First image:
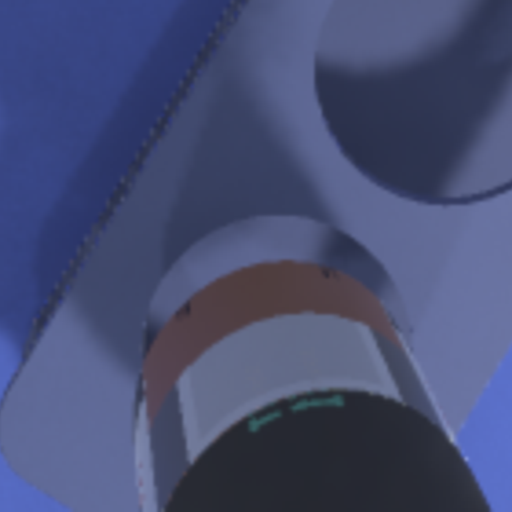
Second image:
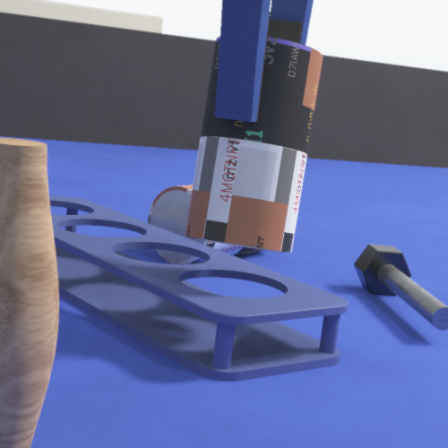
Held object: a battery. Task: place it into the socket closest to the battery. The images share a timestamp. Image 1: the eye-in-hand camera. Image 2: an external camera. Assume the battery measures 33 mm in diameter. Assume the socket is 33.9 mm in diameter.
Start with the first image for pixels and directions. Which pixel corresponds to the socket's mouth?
(277, 350)
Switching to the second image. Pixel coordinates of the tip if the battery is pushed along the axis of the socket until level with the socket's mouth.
(233, 282)
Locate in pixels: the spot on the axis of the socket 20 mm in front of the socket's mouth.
(240, 219)
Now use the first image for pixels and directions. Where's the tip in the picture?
(275, 402)
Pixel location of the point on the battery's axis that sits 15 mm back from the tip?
(296, 474)
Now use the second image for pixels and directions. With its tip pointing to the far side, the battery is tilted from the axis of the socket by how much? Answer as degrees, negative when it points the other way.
-9.9
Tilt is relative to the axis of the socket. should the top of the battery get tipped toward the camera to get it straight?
yes
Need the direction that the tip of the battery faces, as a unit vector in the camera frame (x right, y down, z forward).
[-0.16, 0.99, 0.02]
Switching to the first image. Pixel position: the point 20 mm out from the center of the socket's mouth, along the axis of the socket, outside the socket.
(271, 440)
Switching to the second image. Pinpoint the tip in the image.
(237, 245)
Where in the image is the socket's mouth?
(233, 282)
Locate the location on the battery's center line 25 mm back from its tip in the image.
(250, 164)
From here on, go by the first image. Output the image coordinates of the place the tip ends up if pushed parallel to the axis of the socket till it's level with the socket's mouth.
(278, 350)
